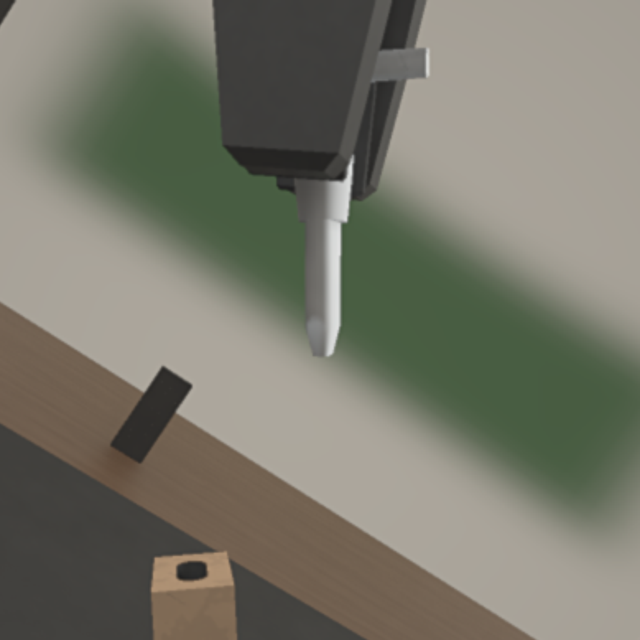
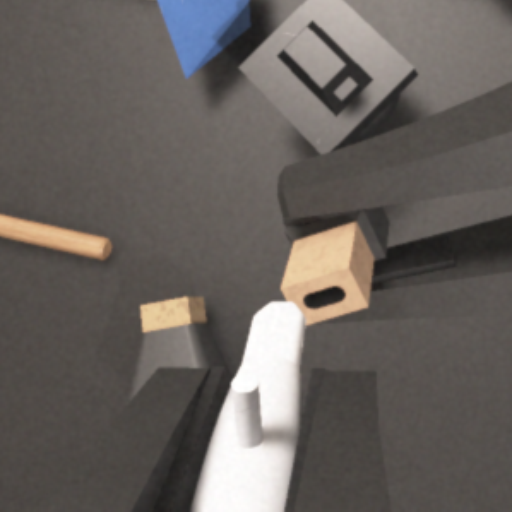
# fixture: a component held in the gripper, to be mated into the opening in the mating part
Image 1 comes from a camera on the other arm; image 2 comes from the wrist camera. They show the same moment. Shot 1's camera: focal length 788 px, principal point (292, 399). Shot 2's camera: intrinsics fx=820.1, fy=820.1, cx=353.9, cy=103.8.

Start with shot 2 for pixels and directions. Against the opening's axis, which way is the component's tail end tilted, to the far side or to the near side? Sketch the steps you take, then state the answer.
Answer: If it were straight, the component would be seen about 38° from end-on
It's seen about 34° from end-on
Its tail end leans 38 - 34 = 4° to the near side, so its tip points to the far side
So: Near side
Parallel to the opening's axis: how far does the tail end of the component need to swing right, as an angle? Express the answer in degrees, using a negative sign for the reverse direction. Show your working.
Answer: Tip at (282, 307)
20 mm back along its center line: (260, 419)
If it were straight, that would be at (249, 427)
The difference has a component of 9.5 px right
At about 9.76 px/mm, that's 9.5 / 9.76 = 1.0 mm
Its tail end leans asin(1.0 / 20) = 3° that way, so its tip points left
So: -3
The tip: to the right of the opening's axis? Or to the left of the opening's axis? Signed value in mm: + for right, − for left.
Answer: -5.4
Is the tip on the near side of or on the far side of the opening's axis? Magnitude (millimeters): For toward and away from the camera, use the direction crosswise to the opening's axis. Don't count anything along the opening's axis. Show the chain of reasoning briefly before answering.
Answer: Shot 2: tip at (282, 307), opening at (324, 297)
Shot 1: tip at (322, 354), opening at (191, 570)
Let g be the gap along the axis, d the offset away from shot 2's camera, and s the offset to the right in shot 2
s ≈ -5.4 mm
In shot 2 it looks 2.2 mm out along the axis: 0.6 g + 0.8 d + 0.03 s = 2.2
In shot 1 it looks 19.3 mm out along the axis: 0.96 g + 0.17 d - 0.23 s = 19.3
Solving: g = 21.1 mm, d = -12.9 mm
So: Near side, 12.9 mm
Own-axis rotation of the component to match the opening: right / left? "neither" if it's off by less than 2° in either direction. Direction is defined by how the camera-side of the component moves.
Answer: Left
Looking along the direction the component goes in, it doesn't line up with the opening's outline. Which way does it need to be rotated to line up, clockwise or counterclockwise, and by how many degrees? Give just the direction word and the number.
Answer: counterclockwise 22
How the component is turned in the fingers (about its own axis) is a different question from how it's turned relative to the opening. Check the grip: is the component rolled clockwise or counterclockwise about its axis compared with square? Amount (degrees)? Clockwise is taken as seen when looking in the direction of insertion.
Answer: 0°
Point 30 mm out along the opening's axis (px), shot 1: (175, 268)
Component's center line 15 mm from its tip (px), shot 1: (323, 194)
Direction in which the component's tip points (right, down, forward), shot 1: [0.01, 0.99, 0.16]
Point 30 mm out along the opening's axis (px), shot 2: (293, 447)
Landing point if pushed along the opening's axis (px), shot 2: (306, 220)
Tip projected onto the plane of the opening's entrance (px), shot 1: (331, 568)
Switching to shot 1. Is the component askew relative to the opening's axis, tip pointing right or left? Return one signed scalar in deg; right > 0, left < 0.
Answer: -2
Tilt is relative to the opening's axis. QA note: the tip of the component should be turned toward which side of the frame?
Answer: Right
